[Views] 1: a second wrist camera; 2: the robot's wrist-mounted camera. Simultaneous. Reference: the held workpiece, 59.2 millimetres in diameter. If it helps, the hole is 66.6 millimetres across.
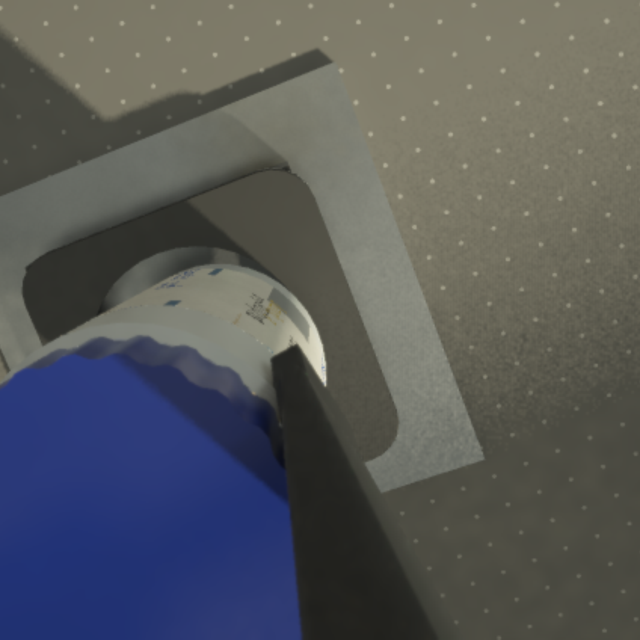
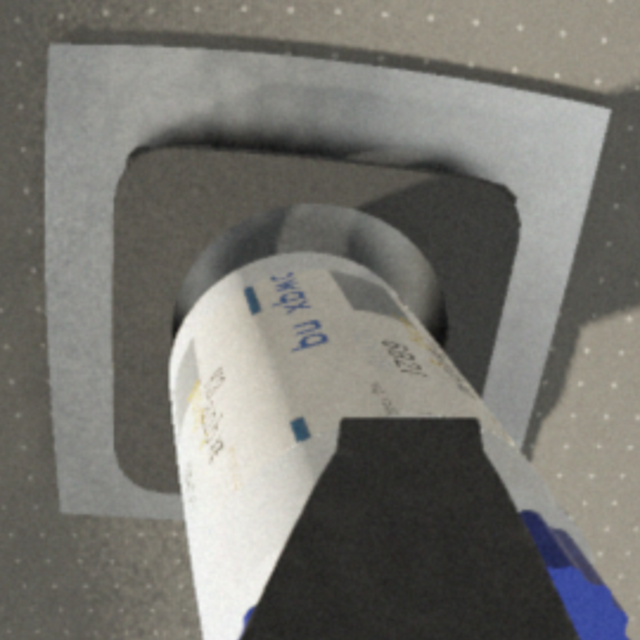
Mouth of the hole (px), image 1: (199, 356)
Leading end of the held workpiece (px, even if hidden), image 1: (221, 365)
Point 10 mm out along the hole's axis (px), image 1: (196, 369)
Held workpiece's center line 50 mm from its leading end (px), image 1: (188, 422)
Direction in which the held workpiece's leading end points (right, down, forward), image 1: [0.16, 0.01, 0.99]
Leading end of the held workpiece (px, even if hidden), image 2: (295, 368)
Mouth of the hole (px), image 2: (310, 338)
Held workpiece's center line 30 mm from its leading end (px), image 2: (321, 431)
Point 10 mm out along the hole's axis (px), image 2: (312, 356)
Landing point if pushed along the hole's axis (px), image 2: (294, 360)
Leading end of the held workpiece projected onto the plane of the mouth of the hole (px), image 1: (222, 359)

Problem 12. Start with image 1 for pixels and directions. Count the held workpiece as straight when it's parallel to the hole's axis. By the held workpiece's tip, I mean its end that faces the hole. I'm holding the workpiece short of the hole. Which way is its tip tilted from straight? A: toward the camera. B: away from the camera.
B

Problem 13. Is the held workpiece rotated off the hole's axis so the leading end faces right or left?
Right

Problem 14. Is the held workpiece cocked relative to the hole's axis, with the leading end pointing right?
Yes
